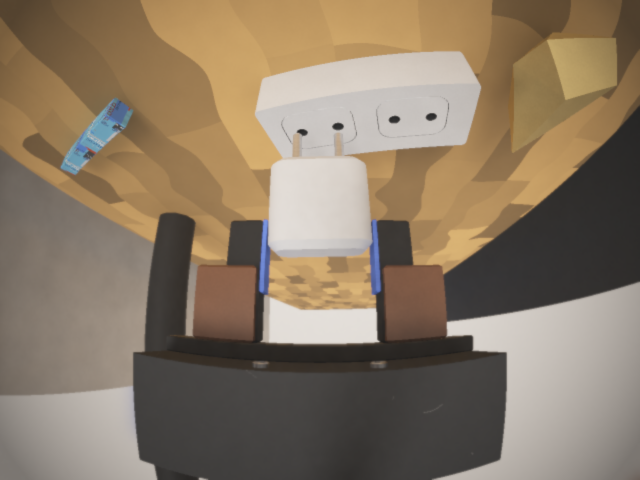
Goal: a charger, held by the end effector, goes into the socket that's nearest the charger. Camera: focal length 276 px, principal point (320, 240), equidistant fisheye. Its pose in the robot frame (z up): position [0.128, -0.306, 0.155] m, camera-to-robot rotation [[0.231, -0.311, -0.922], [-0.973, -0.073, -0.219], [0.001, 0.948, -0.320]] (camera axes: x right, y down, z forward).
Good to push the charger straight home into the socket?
Not yet. Swing the charger's back end 5° to the near side, pivoting on its leading end. Roll it 14° counterclockwise, as seen from its back end. Shift the charger 1 mm right and 9 mm to the far side. Then push it straight in.
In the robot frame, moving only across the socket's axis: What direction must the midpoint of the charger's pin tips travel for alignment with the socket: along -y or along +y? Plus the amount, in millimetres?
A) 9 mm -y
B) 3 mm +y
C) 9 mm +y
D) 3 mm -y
D
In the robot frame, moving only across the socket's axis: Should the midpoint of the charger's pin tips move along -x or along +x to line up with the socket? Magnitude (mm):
-x, 8 mm
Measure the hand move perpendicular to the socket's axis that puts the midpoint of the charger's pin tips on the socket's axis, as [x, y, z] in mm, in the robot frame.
[-8.1, -2.9, 0.0]
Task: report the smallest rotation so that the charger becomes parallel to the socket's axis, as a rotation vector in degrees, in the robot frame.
[-2, 4, 0]
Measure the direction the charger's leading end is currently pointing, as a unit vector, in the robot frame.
[0.07, 0.04, -1.00]
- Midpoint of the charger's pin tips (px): (317, 134)
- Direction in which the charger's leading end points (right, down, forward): [-0.02, -0.97, 0.24]
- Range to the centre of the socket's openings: 14.5 cm
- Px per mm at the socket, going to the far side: 1.3
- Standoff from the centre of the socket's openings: 11 mm
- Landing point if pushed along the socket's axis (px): (317, 118)
